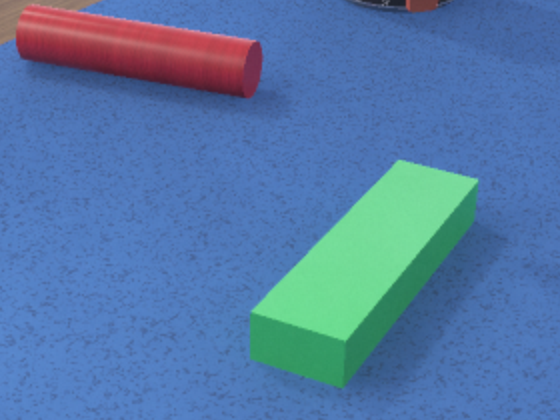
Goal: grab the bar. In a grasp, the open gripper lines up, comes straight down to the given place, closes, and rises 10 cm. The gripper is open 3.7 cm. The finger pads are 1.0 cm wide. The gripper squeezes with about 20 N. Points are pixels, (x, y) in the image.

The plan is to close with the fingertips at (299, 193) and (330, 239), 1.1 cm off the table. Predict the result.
A finger hits the bar on the way in.
